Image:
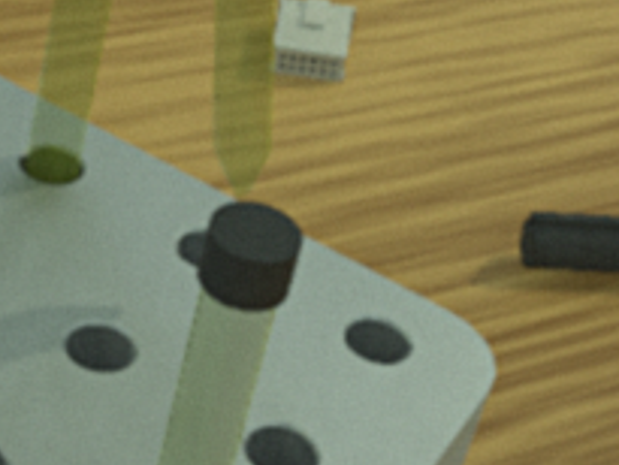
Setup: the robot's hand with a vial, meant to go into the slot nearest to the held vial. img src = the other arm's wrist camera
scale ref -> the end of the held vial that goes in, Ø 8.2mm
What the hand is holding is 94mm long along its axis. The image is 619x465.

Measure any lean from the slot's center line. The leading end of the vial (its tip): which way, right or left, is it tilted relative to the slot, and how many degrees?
Right, 11°

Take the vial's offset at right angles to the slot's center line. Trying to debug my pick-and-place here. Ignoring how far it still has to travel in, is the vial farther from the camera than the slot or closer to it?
Closer

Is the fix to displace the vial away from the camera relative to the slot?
Yes

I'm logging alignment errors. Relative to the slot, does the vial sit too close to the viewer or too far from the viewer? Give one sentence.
It sits too close to the viewer.

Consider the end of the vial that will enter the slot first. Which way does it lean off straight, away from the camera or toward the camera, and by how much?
Toward the camera, 3°

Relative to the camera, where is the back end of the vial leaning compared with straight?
Away from the camera

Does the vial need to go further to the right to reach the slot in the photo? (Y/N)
N

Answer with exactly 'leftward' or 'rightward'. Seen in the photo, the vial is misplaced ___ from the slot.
rightward

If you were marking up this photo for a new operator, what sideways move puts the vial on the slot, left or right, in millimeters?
Left, 2.6 mm
